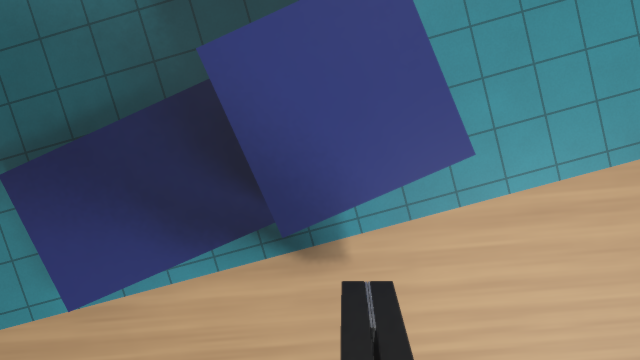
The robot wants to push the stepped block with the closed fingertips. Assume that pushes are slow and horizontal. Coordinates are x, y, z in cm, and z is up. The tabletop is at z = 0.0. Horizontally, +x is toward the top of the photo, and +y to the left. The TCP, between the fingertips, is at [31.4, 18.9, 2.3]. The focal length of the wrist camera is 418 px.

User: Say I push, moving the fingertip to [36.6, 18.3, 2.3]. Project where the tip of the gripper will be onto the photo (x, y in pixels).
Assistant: [384, 156]

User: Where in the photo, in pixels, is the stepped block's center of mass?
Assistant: [281, 132]

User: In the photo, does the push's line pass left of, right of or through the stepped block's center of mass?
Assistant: Right of it

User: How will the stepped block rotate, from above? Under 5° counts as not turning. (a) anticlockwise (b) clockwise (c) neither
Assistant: a

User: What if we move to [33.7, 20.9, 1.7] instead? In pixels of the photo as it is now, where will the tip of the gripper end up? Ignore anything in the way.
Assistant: [311, 232]

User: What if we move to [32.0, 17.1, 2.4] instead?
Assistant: [416, 284]

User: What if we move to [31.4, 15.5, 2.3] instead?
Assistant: [459, 301]
